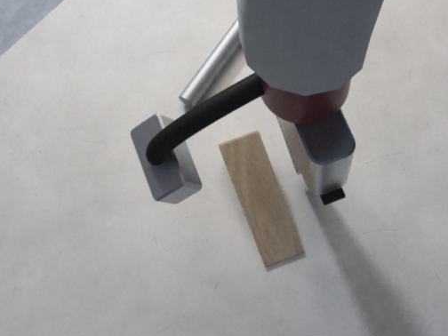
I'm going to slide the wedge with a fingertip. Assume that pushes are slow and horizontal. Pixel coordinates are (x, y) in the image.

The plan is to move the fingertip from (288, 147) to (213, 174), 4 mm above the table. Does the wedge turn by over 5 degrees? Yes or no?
Yes

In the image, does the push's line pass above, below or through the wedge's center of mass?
Above it

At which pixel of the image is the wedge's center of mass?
(256, 185)
